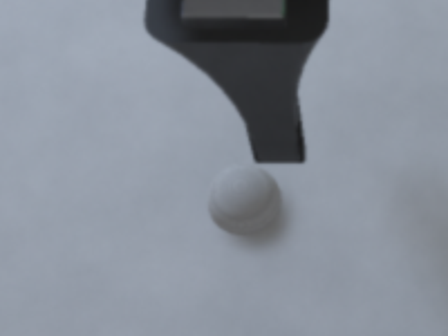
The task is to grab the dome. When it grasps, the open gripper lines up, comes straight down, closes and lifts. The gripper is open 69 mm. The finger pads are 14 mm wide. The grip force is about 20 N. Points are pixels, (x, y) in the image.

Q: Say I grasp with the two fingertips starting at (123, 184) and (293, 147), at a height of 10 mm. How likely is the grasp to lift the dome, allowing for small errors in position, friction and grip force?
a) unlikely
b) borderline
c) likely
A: a
